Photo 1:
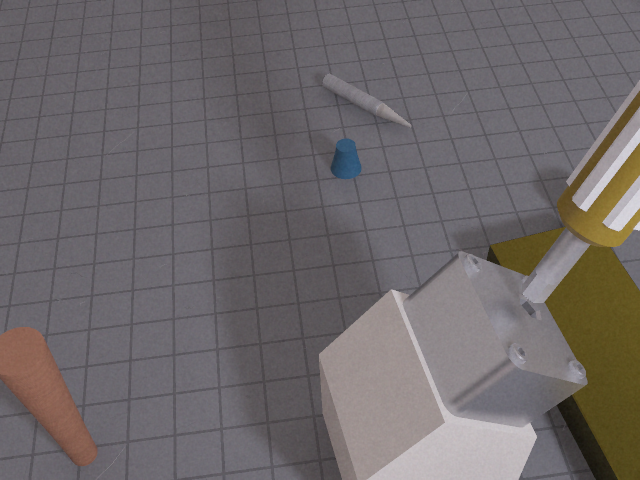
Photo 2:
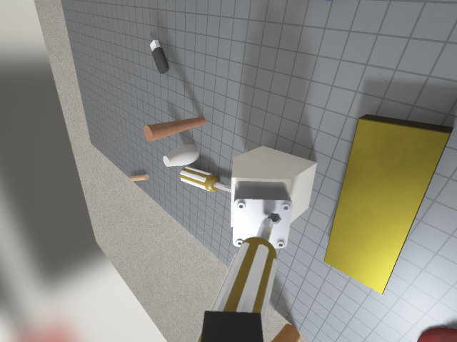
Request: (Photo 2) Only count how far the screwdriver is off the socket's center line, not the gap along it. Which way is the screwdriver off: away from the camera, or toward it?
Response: toward
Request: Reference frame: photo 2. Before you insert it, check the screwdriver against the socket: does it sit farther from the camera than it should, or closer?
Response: Closer
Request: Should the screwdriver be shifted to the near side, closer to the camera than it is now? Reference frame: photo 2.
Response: No
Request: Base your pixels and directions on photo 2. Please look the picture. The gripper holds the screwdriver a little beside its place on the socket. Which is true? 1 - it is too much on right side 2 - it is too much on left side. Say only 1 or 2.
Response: 2
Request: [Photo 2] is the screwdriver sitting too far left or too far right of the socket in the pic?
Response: too far left
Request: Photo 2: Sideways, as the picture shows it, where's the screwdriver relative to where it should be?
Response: Too far left
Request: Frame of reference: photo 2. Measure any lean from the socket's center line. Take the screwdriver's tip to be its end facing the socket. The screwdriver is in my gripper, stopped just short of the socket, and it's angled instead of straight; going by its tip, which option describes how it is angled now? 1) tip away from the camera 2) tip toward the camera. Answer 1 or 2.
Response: 1
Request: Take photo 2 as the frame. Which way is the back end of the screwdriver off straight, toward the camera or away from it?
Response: Toward the camera, by 8°.
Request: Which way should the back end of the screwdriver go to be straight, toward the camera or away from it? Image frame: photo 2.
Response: Away from the camera, by 8°.
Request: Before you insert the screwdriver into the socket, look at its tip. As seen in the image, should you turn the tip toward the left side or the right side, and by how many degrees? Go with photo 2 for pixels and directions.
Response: The left side, 15 degrees
